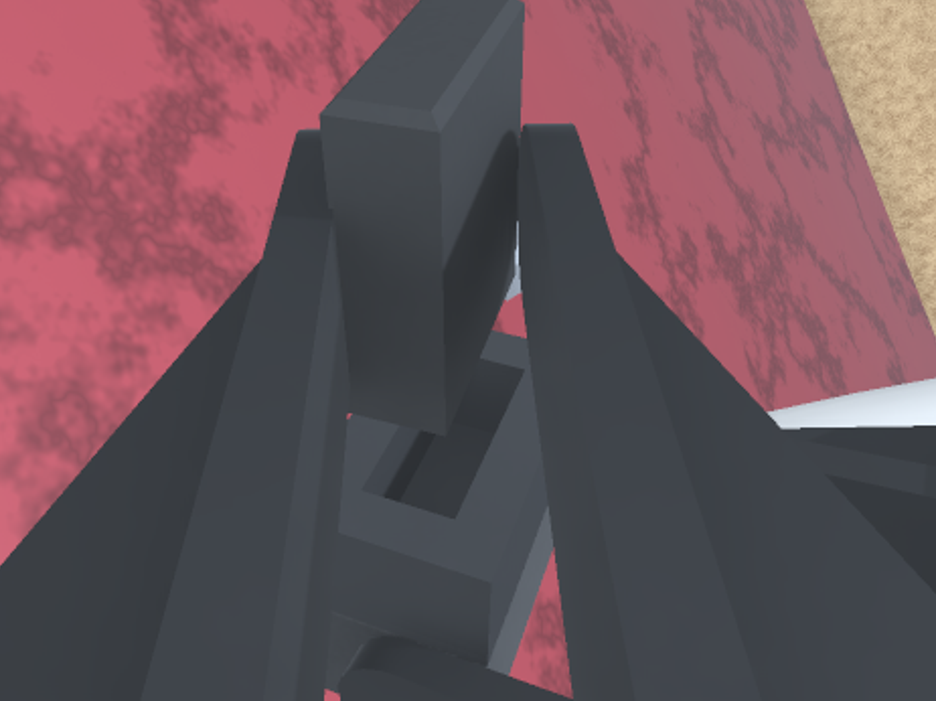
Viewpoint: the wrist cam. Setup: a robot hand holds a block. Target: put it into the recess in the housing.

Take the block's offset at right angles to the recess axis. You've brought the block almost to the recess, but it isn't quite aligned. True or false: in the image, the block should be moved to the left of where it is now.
False

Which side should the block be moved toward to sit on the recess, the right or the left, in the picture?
right

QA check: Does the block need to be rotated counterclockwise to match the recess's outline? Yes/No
No

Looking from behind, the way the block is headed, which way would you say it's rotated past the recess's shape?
Counterclockwise.

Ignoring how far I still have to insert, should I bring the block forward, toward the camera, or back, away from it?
I should bring it back.

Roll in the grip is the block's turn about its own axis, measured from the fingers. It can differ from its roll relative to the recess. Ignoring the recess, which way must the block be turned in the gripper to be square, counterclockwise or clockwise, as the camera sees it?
It must be turned counterclockwise in the gripper.

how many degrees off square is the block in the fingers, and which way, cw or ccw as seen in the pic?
19° cw

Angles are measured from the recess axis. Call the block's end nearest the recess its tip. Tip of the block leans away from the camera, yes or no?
Yes
